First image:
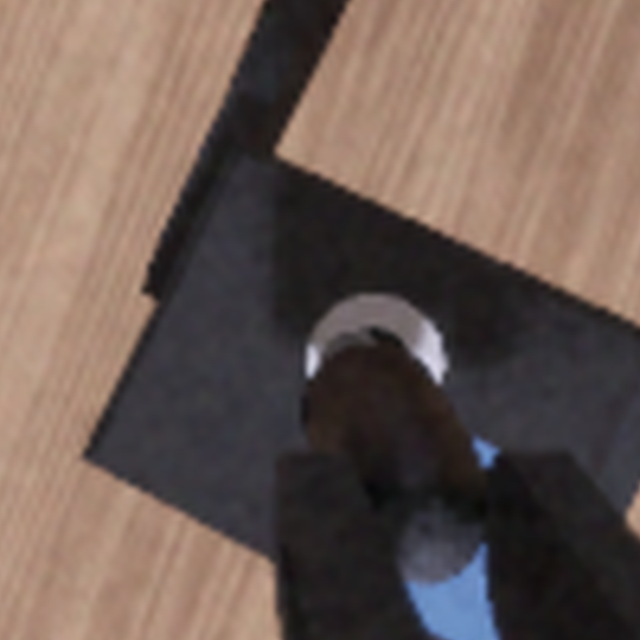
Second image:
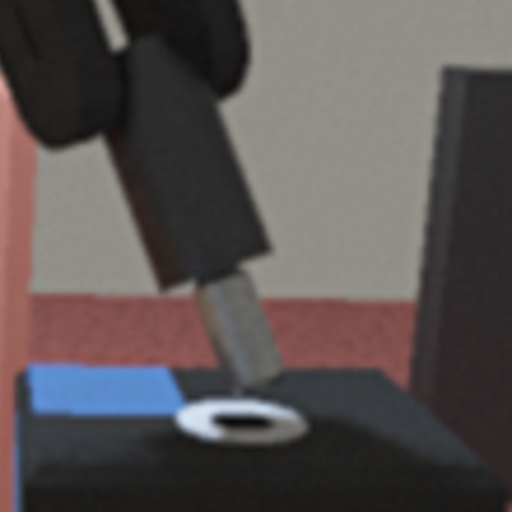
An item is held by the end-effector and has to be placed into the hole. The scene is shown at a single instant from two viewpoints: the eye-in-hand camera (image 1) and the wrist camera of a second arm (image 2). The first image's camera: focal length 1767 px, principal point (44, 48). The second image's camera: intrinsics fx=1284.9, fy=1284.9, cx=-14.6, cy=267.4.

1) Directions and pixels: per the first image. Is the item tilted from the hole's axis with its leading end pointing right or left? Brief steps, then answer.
Leading end at (349, 360)
30 mm back along its center line: (419, 515)
If it were straight, that would be at (324, 335)
The difference has a component of 86.3 px right
At about 15.24 px/mm, that's 86.3 / 15.24 = 5.7 mm
Its back end leans asin(5.7 / 30) = 11° that way, so its leading end points left
Answer: left
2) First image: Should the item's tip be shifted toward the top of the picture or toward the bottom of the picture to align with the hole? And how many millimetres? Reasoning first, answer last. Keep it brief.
Leading end at (349, 360), hole at (374, 361)
Gap along the axis ≈ 2.8 mm
Pushed straight in, it lands at (351, 362)
Its miss has a component of 0.2 px toward the bottom of the picture
Scale that way ≈ 12.02 px/mm
Offset = 0.2 / 12.02 = 0.0 mm
Answer: 0.0 mm
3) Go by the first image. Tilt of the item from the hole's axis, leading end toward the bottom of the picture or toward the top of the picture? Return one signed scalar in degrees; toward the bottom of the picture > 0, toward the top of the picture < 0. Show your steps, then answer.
Leading end at (349, 360)
30 mm back along its center line: (419, 515)
If it were straight, that would be at (324, 335)
The difference has a component of 178.9 px toward the bottom of the picture
At about 15.37 px/mm, that's 178.9 / 15.37 = 11.6 mm
Its back end leans asin(11.6 / 30) = 23° that way, so its leading end points toward the top of the picture
Answer: -23
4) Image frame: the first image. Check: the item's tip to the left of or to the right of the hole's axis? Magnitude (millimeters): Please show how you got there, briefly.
Leading end at (349, 360), hole at (374, 361)
Gap along the axis ≈ 2.8 mm
Pushed straight in, it lands at (351, 362)
Its miss has a component of 23.1 px left
Scale that way ≈ 12.01 px/mm
Offset = 23.1 / 12.01 = 1.9 mm
Answer: 1.9 mm left
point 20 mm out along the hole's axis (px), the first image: (362, 347)
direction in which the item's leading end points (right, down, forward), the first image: [0.02, -0.17, 0.99]
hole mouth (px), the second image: (241, 421)
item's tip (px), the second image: (259, 388)
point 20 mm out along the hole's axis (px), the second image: (252, 200)
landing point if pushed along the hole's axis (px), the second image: (258, 418)
